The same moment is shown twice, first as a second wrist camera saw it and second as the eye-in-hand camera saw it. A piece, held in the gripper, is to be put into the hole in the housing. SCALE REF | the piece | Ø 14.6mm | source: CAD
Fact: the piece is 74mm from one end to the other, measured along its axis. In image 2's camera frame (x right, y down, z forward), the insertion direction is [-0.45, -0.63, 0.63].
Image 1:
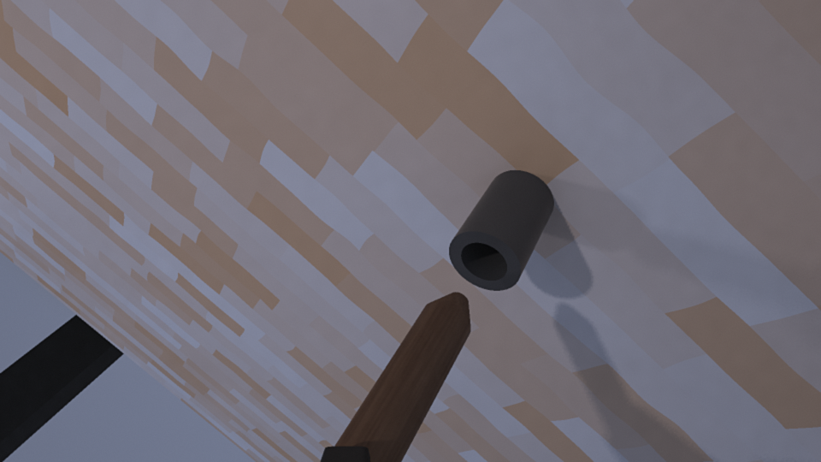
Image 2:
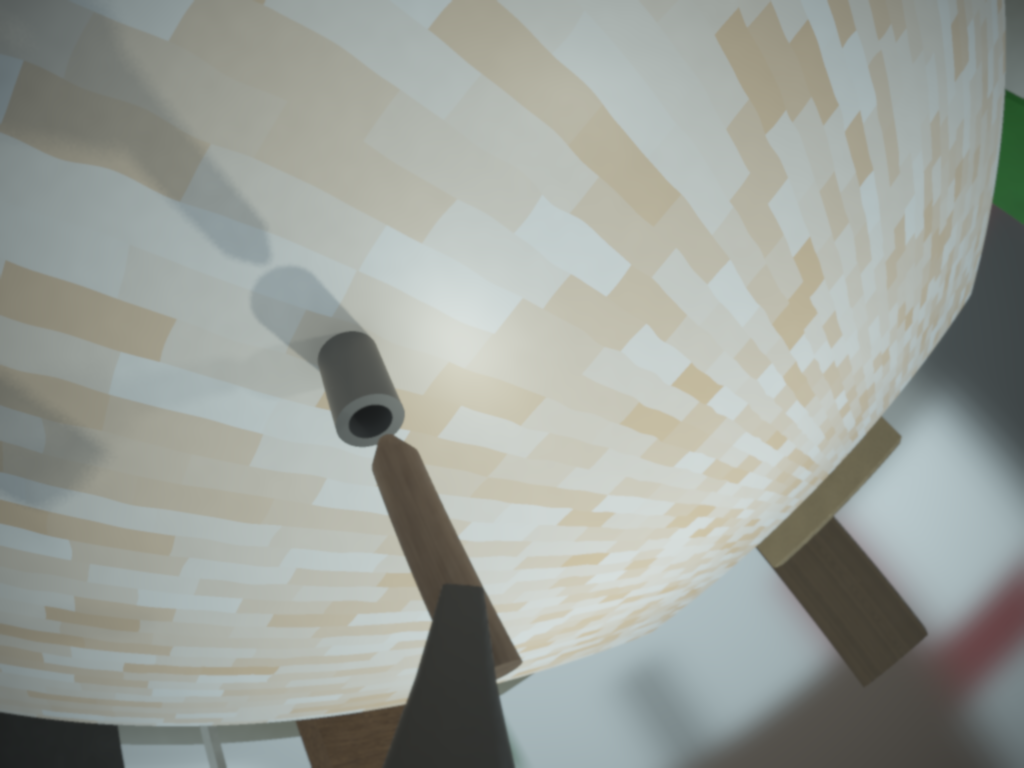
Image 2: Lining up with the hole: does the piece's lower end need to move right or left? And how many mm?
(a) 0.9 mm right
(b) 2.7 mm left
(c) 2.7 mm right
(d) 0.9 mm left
b
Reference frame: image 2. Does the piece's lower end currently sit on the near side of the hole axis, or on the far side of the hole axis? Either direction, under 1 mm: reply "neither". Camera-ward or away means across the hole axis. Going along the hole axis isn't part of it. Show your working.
Image 2: tip at [387, 440], hole at [370, 421]
Image 1: tip at [459, 299], hole at [483, 262]
Let g be the gap along the axis, d the offset away from image 2's camera, and s the offset to the right in image 2
s ≈ 2.7 mm
In image 2 it looks 7.0 mm out along the axis: 0.73 g + 0.69 d - 0.01 s = 7.0
In image 1 it looks 13.0 mm out along the axis: 0.73 g - 0.61 d + 0.3 s = 13.0
Solving: g = 13.4 mm, d = -4.0 mm
=> Near side
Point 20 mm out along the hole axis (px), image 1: [456, 307]
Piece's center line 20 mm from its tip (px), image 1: [429, 350]
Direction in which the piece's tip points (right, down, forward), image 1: [0.47, -0.60, 0.65]
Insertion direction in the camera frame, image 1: [0.47, -0.60, 0.65]
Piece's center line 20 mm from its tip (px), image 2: [408, 492]
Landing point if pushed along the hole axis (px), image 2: [375, 410]
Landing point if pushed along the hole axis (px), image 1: [476, 270]
